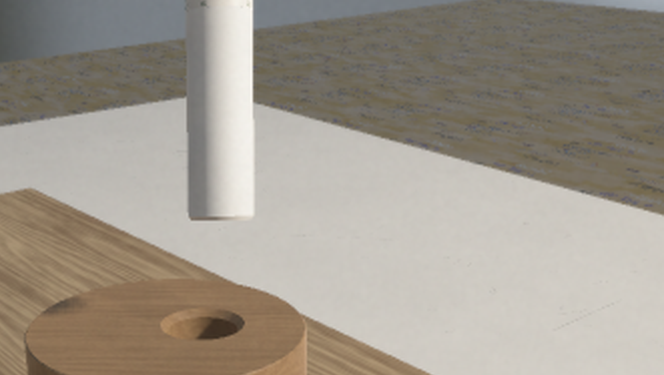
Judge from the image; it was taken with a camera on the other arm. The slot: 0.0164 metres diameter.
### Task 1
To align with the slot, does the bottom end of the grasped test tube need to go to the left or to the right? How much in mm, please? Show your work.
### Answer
Tip at (220,220), slot at (202,323)
Gap along the axis ≈ 26.3 mm
Pushed straight in, it lands at (223,328)
Its miss has a component of 21.3 px to the right
Scale that way ≈ 4.32 px/mm
Offset = 21.3 / 4.32 = 4.9 mm
Answer: 4.9 mm left

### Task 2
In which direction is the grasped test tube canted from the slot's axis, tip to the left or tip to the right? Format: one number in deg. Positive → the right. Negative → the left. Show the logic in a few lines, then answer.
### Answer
Tip at (220,220)
30 mm back along its center line: (219,84)
If it were straight, that would be at (217,85)
The difference has a component of 2.5 px to the right
At about 4.63 px/mm, that's 2.5 / 4.63 = 0.5 mm
Its back end leans asin(0.5 / 30) = 1° that way, so its tip points to the left
Answer: -1

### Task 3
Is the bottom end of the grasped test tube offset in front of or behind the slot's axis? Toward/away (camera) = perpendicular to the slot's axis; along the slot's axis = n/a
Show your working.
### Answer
Tip at (220,220), slot at (202,323)
Gap along the axis ≈ 26.3 mm
Pushed straight in, it lands at (223,328)
Its miss has a component of 5.8 px toward the viewer
Scale that way ≈ 1.65 px/mm
Offset = 5.8 / 1.65 = 3.5 mm
Answer: in front

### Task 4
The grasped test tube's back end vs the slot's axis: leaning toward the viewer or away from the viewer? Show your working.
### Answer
If it were straight, the grasped test tube would be seen about 73° from end-on
It's seen about 89° from end-on
Its back end leans 89 - 73 = 16° away from the viewer, so its tip points toward the viewer
Answer: away

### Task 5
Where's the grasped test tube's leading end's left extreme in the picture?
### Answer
(191,220)

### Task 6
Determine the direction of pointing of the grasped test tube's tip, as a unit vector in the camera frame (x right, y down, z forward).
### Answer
[0.02, 1.00, 0.08]

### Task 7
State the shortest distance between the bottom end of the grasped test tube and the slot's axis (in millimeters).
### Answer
6.1
